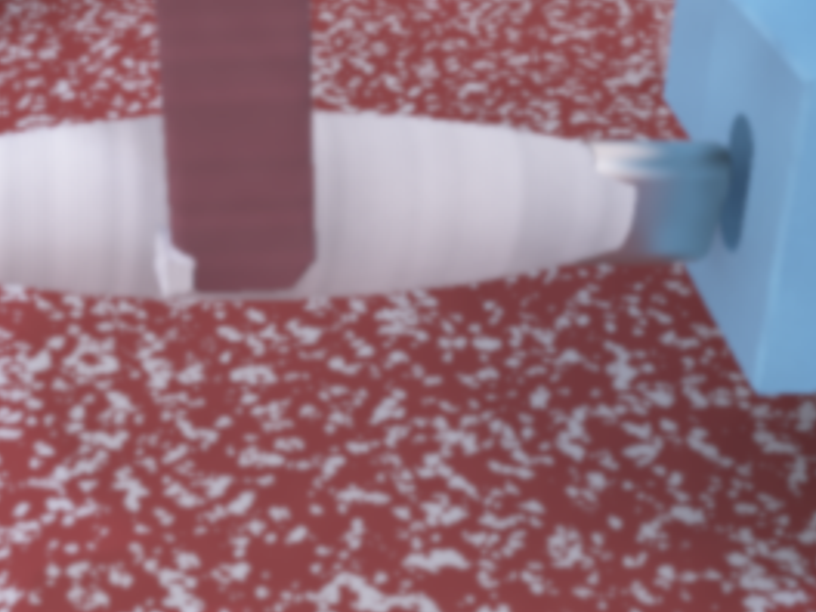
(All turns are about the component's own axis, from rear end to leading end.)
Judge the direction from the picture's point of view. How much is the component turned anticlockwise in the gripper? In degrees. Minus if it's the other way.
-9
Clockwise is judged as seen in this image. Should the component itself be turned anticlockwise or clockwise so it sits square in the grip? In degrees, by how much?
9° anticlockwise
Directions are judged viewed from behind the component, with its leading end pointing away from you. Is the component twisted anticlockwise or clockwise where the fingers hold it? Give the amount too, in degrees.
9° clockwise
